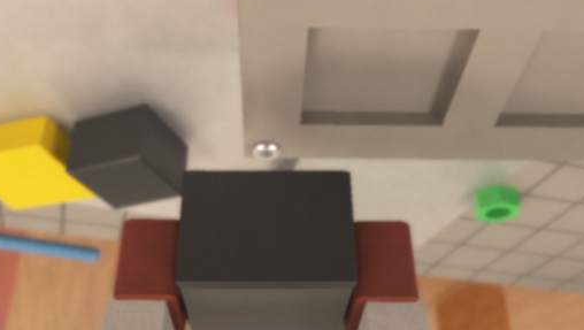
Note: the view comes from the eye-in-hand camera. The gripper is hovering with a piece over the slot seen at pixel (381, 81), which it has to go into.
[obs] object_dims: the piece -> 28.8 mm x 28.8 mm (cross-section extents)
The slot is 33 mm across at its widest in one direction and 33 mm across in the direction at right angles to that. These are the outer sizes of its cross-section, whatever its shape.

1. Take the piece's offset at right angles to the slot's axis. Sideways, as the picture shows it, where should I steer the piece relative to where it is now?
Further right
